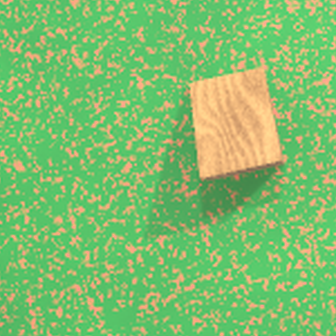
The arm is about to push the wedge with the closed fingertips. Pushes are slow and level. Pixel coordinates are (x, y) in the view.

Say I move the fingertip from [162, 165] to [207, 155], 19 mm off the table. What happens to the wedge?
It slides, and turns counterclockwise by about 10° (seen from above).
